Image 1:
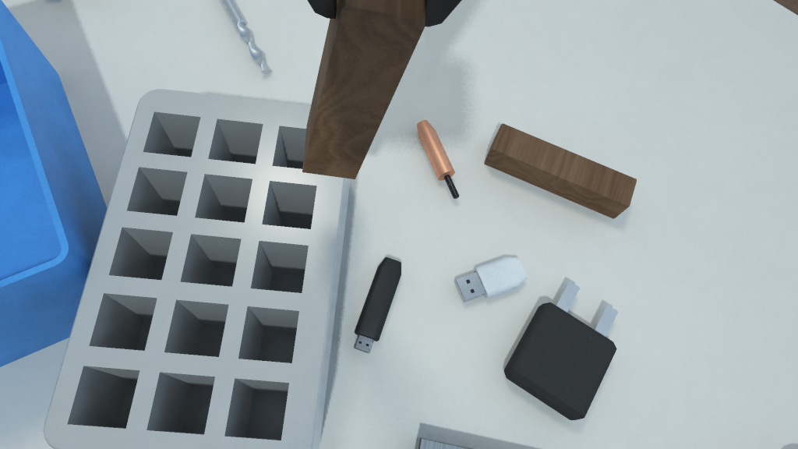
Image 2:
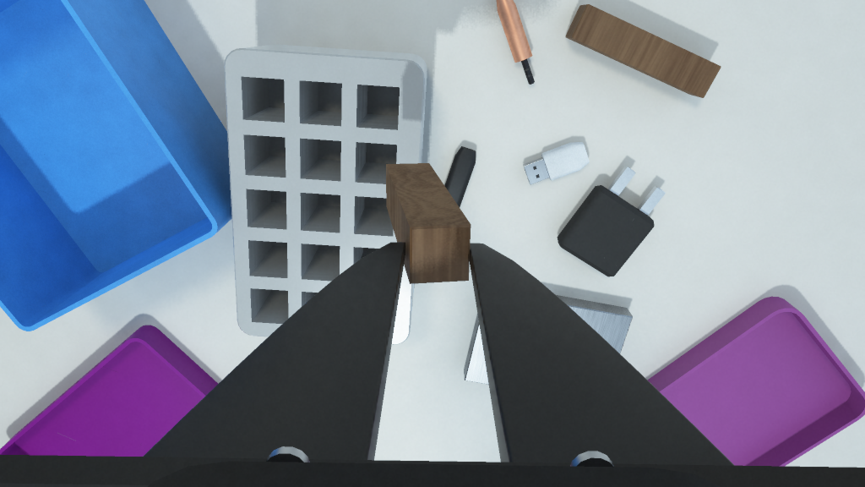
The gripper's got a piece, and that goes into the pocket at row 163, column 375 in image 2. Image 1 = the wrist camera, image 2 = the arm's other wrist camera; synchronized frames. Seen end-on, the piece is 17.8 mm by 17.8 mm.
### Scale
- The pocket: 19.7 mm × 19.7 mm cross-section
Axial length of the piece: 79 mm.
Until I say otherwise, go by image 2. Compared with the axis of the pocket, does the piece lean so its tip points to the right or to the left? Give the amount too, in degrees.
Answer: 10 degrees left
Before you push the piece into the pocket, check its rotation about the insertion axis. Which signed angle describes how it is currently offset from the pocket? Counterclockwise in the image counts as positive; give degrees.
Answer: +3°
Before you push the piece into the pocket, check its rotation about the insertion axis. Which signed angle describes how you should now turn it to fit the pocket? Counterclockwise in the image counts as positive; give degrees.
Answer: -3°
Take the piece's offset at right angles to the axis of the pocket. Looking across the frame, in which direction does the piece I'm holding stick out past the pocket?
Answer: To the right.
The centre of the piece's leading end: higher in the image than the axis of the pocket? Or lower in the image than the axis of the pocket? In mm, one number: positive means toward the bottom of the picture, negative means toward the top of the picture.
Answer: -1.0
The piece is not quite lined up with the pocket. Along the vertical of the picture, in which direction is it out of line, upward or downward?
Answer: Upward
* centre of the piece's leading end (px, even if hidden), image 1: (330, 153)
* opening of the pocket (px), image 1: (289, 204)
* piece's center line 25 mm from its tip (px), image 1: (342, 115)
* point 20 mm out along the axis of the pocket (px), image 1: (285, 183)
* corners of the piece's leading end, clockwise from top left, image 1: (308, 128), (355, 135), (353, 178), (304, 171)
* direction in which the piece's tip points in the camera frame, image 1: [-0.26, 0.34, 0.90]
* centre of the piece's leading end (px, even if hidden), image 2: (407, 184)
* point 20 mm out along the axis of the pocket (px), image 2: (371, 173)
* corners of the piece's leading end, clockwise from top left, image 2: (387, 165), (427, 164), (427, 203), (387, 204)
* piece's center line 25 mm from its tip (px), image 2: (415, 201)
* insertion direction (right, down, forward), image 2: [0.01, -0.34, 0.94]
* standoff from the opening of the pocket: 43.7 mm
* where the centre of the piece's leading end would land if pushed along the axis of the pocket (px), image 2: (411, 161)
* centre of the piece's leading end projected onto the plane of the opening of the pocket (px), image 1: (332, 204)
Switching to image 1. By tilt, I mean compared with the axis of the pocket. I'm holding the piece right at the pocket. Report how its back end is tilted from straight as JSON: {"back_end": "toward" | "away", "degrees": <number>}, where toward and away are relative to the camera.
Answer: {"back_end": "toward", "degrees": 3}
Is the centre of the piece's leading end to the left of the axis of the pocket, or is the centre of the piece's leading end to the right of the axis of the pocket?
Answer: right
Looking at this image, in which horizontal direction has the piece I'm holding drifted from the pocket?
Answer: To the right.
